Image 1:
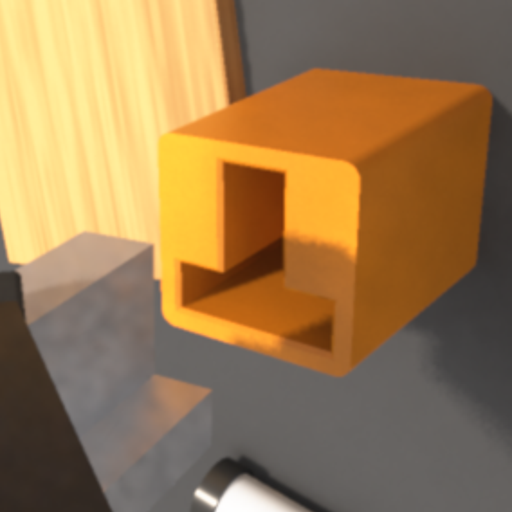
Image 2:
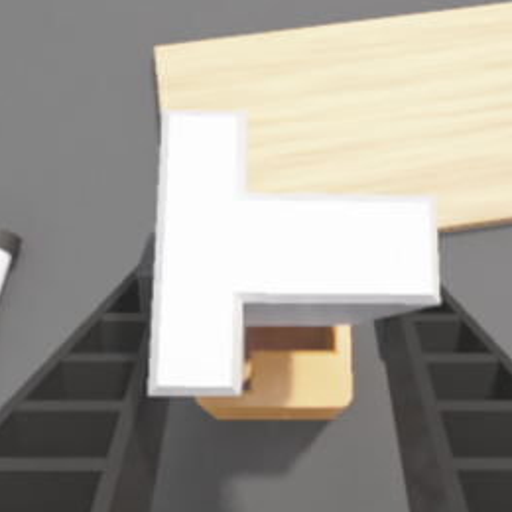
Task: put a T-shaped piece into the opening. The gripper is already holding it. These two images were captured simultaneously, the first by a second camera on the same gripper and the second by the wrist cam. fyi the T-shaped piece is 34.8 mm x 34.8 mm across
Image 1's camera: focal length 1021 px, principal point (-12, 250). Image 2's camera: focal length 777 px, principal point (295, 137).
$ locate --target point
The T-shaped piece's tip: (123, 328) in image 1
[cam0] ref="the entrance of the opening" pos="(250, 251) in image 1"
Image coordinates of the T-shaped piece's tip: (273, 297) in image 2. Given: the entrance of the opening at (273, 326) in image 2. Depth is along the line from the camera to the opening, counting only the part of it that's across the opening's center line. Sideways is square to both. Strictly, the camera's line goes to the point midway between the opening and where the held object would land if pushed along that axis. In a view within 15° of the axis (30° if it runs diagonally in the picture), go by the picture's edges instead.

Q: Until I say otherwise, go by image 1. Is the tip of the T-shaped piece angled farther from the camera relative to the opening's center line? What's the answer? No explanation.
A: yes
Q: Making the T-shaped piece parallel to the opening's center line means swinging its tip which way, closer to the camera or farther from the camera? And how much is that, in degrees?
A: closer, 8°
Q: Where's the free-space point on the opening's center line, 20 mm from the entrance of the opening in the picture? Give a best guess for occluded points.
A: (192, 287)
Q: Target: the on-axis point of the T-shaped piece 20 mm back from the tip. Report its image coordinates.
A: (60, 375)
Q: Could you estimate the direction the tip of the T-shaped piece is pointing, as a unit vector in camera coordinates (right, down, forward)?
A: [0.60, -0.32, 0.73]
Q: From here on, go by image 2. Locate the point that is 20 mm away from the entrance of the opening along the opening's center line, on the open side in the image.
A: (273, 313)
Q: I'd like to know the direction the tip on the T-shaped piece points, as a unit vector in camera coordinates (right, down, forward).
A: [-0.06, 0.26, 0.96]
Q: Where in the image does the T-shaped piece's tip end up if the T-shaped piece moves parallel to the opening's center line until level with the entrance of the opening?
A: (274, 326)
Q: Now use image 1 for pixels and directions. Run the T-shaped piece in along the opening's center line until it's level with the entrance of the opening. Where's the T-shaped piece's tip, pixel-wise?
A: (249, 251)
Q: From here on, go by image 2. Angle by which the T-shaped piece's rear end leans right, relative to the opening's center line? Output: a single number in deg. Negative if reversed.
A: 2
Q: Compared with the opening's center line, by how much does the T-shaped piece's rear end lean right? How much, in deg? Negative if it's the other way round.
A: 2
